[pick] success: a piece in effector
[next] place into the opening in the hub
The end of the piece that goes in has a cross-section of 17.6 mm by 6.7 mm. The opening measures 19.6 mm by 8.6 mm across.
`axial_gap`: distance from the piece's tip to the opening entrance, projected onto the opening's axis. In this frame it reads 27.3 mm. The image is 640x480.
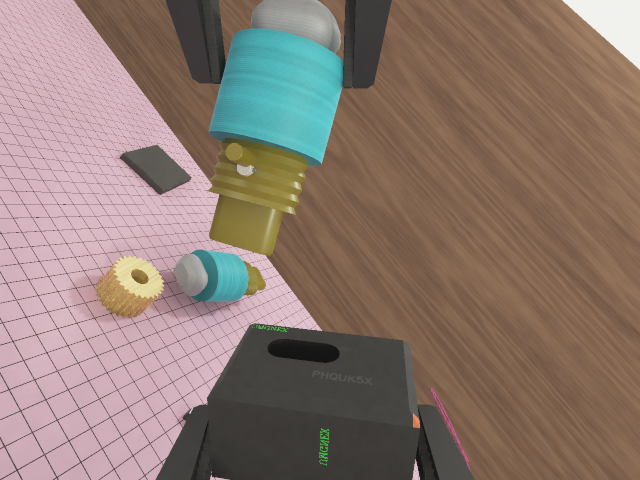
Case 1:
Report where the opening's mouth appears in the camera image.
(303, 350)
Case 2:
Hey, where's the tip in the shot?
(239, 246)
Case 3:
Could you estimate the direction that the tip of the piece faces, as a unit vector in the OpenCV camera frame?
[-0.26, 0.97, 0.03]
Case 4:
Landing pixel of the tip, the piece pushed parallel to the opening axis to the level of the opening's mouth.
(242, 338)
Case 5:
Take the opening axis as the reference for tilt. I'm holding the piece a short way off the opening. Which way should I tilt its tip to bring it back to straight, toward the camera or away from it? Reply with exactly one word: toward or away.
away
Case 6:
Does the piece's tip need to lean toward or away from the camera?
It needs to lean away from the camera.
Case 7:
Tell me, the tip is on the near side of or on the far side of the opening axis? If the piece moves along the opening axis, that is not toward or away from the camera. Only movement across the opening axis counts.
Far side
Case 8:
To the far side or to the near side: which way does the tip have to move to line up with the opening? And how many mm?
6.3 mm to the near side
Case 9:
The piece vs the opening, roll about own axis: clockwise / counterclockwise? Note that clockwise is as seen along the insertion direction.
Clockwise
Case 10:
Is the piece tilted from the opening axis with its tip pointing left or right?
Left
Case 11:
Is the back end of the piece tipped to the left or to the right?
right
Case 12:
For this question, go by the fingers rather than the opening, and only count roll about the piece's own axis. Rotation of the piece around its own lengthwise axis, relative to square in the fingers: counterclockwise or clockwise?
Clockwise
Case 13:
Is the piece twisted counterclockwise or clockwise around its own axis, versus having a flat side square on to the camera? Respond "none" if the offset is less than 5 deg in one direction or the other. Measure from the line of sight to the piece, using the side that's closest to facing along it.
Clockwise
